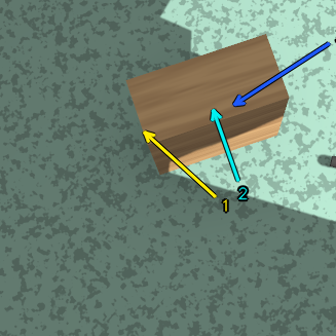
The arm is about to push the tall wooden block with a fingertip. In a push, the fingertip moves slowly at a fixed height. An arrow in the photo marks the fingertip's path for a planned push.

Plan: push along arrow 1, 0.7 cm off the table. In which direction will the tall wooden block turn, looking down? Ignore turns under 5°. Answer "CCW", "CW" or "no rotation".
CW
